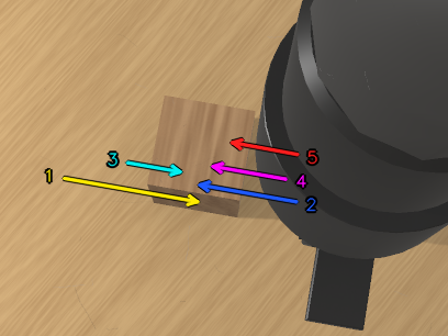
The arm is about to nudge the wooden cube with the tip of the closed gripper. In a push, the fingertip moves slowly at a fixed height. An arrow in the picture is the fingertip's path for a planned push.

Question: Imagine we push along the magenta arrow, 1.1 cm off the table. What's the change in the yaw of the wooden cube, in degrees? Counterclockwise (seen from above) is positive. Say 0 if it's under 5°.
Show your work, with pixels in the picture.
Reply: The push goes from (285, 179) to (213, 166).
In the picture, it goes mostly left.
The center of mass is at (202, 158). Projected to the push's height, it's at (202, 164).
The push's line passes through the center of mass.
Pushing left, through the center of mass, slides it with almost no turn.
Answer: 0
